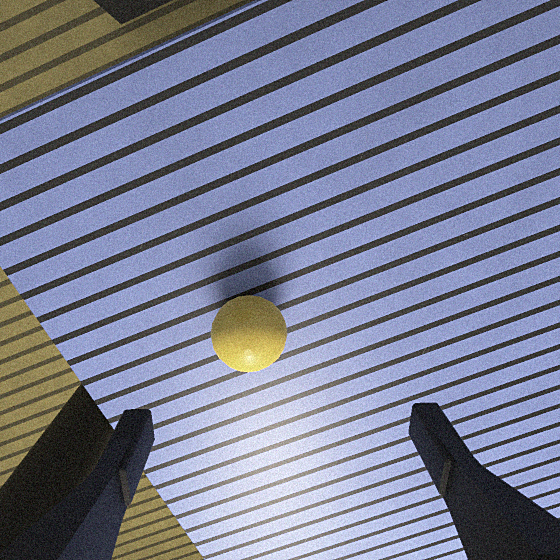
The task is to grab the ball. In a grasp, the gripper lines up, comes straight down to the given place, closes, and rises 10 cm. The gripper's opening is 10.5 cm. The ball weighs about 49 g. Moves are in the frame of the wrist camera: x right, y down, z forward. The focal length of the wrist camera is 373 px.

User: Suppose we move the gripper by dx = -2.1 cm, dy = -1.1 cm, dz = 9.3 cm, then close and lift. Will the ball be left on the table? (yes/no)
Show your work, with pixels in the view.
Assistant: Open fingertips: (169, 353) and (329, 350)
Their height above the table: 4.9 cm
Way in: clear.
The fingers overlap it by 0.5 cm from their tips.
They meet a corner or a slope.
That's too steep for friction to hold.
Answer: yes

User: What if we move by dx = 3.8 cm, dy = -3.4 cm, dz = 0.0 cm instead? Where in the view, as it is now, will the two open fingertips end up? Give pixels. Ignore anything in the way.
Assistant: (248, 339) and (502, 335)

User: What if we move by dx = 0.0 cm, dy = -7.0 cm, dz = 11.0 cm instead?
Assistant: (206, 262) and (355, 261)
